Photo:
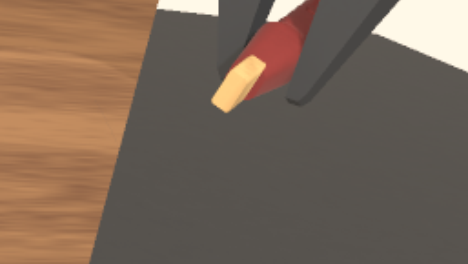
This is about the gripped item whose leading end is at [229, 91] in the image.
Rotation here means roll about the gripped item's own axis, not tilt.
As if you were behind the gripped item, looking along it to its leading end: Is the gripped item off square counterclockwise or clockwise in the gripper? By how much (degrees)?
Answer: counterclockwise, 19°
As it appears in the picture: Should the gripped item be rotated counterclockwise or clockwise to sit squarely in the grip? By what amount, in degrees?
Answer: counterclockwise, 19°
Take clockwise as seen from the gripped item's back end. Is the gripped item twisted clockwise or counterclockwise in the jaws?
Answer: counterclockwise
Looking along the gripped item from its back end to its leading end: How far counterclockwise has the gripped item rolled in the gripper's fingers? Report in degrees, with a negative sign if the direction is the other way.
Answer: +19
